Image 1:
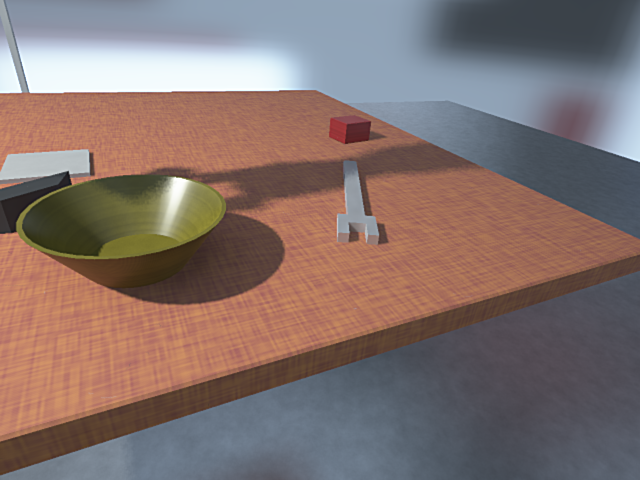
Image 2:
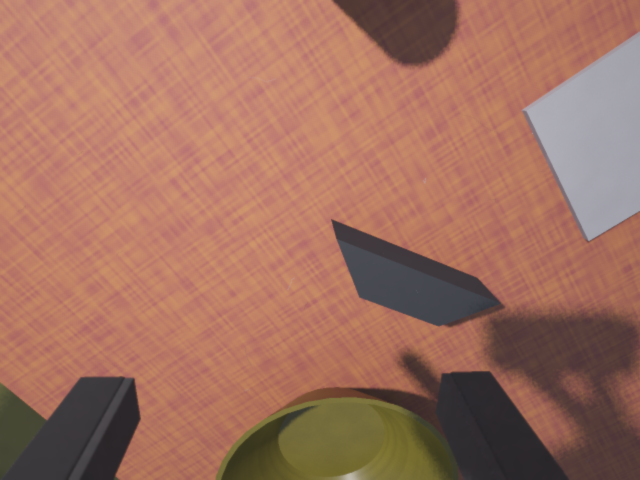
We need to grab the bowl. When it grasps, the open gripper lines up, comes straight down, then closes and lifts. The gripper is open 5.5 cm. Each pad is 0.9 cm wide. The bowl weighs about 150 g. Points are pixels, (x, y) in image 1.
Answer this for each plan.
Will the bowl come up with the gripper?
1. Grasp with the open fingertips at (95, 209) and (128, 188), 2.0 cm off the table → No.
